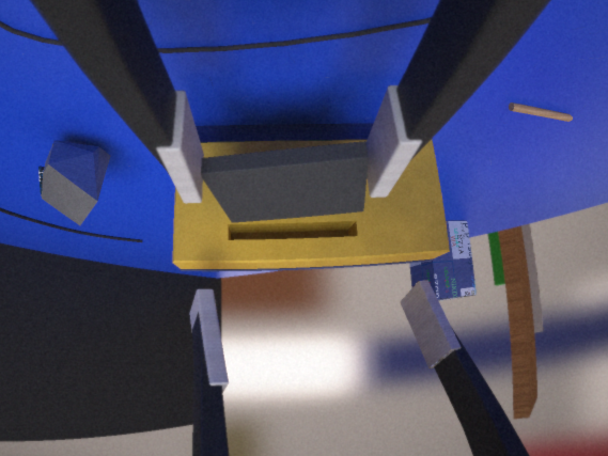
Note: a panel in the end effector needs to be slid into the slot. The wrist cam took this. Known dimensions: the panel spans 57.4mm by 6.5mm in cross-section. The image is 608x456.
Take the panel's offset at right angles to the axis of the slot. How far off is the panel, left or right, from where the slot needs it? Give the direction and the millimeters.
0.9 mm right
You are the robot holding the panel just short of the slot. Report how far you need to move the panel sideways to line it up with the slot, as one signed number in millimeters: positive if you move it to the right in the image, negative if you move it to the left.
-0.9 mm
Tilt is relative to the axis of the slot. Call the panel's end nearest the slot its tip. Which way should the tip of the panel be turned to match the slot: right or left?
Left
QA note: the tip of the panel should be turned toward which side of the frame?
Left
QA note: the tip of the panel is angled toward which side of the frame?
Right
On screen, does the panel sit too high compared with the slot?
Yes
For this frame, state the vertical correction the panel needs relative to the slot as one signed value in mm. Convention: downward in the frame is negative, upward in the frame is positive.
-6.9 mm
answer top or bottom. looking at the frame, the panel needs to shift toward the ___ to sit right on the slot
bottom
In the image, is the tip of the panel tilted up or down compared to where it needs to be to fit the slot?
down
